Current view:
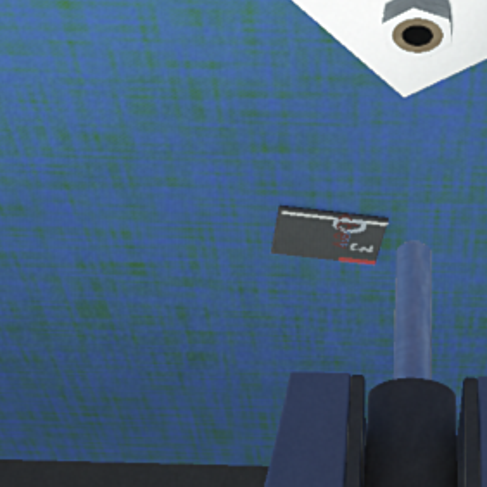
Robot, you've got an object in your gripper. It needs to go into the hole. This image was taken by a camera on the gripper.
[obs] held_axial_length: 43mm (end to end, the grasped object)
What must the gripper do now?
It's lined up and straight, so push it straight in.
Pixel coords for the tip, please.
[414, 247]
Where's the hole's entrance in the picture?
[417, 35]
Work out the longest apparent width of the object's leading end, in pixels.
24 px
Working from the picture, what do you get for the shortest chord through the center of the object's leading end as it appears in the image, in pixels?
13 px
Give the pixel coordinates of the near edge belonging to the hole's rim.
[417, 24]
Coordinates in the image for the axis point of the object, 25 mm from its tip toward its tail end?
[411, 466]
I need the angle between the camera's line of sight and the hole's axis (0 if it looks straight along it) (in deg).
47.0°
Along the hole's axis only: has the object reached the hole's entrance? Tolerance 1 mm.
No
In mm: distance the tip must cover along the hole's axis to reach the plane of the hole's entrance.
33.2 mm
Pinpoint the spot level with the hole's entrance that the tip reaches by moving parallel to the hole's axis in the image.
[416, 35]
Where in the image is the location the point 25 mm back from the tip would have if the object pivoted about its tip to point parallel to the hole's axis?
[411, 466]
